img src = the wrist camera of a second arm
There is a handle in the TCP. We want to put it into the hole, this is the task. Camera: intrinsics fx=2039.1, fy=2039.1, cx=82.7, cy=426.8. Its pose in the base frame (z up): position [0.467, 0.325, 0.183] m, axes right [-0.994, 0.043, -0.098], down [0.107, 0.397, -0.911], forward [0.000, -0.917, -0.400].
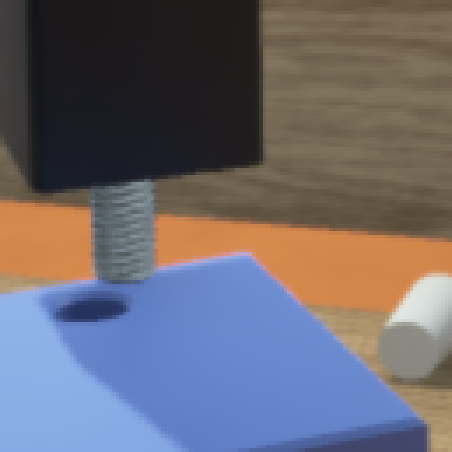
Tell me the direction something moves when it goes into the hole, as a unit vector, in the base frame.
[0.00, 0.00, -1.00]
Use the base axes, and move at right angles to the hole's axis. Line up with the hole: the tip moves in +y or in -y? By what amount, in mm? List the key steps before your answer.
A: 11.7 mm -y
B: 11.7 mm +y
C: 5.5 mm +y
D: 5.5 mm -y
Move right ≈ -5.5 mm, along [-1.00, 0.02, 0.00]
Move away from the camera ≈ -11.8 mm, along [-0.02, -1.00, 0.00]
y: -5.5 × 0.02 + -11.8 × -1.0 = 11.7 mm
=> B
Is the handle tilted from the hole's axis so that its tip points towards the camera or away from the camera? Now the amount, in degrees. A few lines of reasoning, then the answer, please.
If it were straight, the handle would be seen about 71° from end-on
It's seen about 64° from end-on
Its tail end leans 71 - 64 = 7° towards the camera, so its tip points away from the camera
=> Away, 7°
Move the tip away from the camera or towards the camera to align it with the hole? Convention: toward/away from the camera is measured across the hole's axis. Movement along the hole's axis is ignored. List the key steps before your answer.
Tip at (124, 270), hole at (90, 306)
Gap along the axis ≈ 0.8 mm
Pushed straight in, it lands at (124, 275)
Its miss has a component of 27.3 px away from the camera
Scale that way ≈ 2.31 px/mm
Offset = 27.3 / 2.31 = 11.8 mm
=> Towards
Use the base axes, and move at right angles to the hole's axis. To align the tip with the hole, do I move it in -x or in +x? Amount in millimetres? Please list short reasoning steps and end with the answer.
Move right ≈ -5.5 mm, along [-1.00, 0.02, 0.00]
Move away from the camera ≈ -11.8 mm, along [-0.02, -1.00, 0.00]
x: -5.5 × -1.0 + -11.8 × -0.02 = 5.7 mm
=> +x, 5.7 mm
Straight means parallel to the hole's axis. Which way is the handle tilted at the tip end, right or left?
Left
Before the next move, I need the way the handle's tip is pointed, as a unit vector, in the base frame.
[0.06, -0.13, -0.99]
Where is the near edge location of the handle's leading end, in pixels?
(125, 285)
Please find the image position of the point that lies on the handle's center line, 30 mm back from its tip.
(119, 81)
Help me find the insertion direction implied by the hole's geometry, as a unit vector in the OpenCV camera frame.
[0.10, 0.91, 0.40]
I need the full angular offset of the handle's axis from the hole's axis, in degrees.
8°
